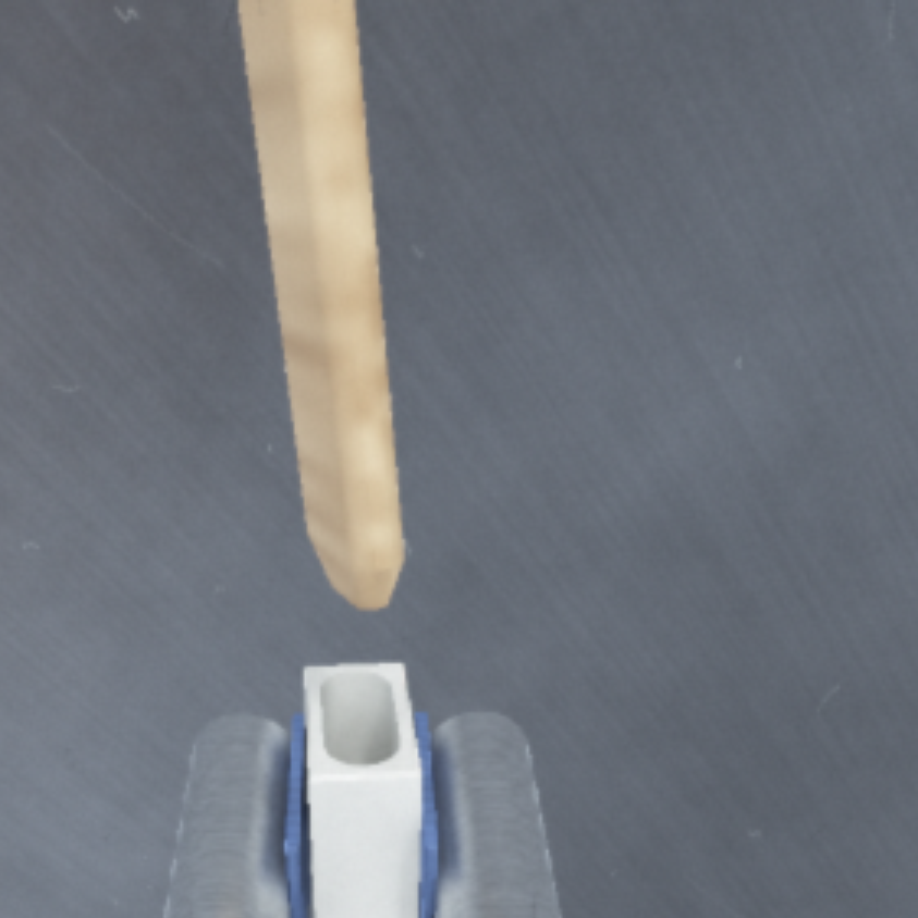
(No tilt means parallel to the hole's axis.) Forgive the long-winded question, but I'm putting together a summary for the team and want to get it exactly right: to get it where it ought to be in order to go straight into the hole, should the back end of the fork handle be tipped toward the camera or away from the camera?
Toward
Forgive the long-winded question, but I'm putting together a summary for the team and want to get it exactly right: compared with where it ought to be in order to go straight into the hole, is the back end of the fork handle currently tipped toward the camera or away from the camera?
Away
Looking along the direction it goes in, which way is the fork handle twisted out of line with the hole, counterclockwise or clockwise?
It's twisted 19° counterclockwise out of line.
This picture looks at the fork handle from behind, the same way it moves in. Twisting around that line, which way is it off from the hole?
Counterclockwise.
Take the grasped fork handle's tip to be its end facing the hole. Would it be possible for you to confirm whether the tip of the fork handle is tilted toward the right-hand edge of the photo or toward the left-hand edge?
It is tilted toward the right-hand edge.
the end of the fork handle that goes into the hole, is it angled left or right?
right
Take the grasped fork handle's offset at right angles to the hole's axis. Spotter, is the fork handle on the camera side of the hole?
Yes
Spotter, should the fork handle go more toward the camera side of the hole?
No
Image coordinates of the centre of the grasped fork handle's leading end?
(359, 593)
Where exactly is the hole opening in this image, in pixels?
(359, 715)
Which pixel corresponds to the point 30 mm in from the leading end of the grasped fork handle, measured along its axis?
(312, 168)
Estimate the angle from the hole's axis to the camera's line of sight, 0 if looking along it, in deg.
56 degrees
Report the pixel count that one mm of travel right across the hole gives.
10.8
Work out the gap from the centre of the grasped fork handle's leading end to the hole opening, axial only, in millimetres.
16.2 mm
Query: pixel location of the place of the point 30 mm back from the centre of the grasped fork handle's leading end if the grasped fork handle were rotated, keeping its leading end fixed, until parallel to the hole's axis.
(354, 172)
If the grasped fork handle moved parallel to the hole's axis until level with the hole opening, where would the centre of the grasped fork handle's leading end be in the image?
(361, 757)
